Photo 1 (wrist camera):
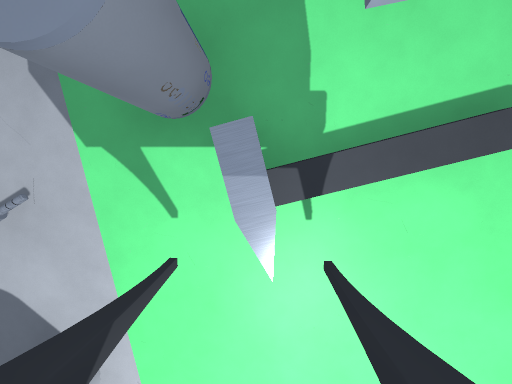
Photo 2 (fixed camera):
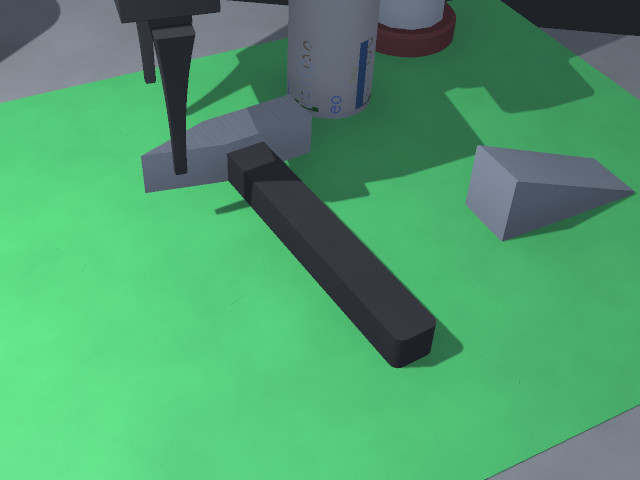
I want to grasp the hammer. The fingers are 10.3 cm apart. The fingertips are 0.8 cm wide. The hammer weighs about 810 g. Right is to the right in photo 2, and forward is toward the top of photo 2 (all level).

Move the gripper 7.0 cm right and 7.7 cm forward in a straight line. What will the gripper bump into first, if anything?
Nothing
